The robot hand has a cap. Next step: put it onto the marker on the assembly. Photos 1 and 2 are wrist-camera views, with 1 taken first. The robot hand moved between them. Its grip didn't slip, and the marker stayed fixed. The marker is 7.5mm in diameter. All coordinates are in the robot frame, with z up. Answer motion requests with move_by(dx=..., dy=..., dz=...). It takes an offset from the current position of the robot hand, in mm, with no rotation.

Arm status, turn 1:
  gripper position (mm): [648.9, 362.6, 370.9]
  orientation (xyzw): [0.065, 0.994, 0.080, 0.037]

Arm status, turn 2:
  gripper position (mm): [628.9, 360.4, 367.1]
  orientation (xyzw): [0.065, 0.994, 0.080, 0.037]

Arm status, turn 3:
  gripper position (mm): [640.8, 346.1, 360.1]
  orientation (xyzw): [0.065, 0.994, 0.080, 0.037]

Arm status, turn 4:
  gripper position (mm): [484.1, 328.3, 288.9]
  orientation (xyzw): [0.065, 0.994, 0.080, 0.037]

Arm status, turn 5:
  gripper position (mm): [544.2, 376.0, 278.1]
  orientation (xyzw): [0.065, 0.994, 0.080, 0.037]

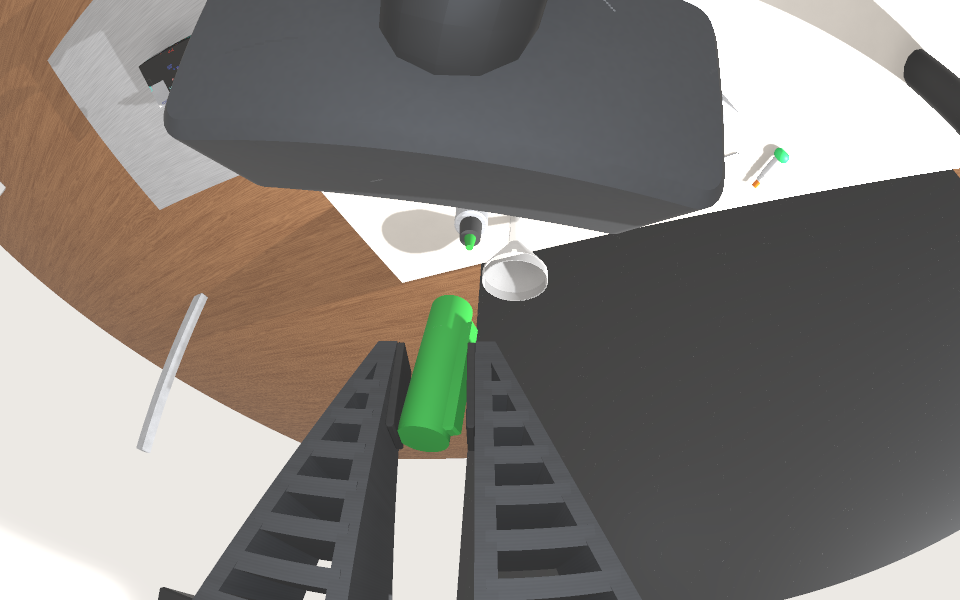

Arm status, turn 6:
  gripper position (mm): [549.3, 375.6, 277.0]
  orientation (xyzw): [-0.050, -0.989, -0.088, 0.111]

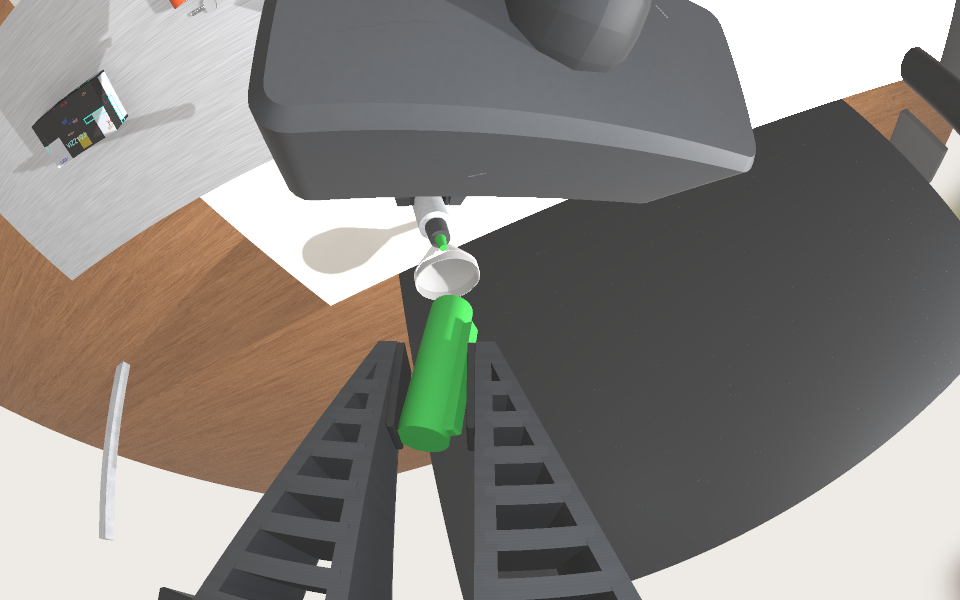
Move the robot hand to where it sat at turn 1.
move_by(dx=99.6, dy=-13.0, dz=93.9)
